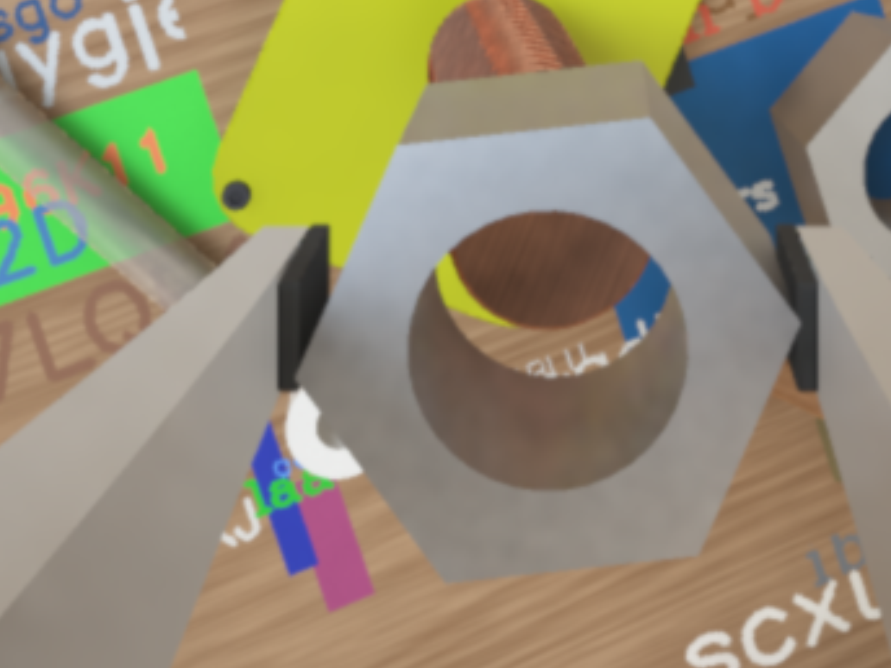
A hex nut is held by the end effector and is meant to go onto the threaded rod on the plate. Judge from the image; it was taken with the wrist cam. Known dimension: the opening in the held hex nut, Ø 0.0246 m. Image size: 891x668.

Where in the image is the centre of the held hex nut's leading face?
[554, 257]
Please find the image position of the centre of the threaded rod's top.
[554, 227]
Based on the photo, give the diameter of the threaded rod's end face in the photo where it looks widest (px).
204
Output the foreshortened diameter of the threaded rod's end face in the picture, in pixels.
191
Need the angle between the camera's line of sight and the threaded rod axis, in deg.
22
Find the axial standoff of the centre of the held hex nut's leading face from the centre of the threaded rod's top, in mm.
8
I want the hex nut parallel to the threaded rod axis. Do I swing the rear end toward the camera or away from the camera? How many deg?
3° away
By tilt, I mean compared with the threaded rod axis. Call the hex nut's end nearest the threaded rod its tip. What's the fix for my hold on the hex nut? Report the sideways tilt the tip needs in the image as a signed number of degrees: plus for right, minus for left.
-8°
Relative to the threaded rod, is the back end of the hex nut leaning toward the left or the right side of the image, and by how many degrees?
Toward the left side, 8 degrees
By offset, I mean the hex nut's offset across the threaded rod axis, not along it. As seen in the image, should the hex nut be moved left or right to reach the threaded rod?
Right
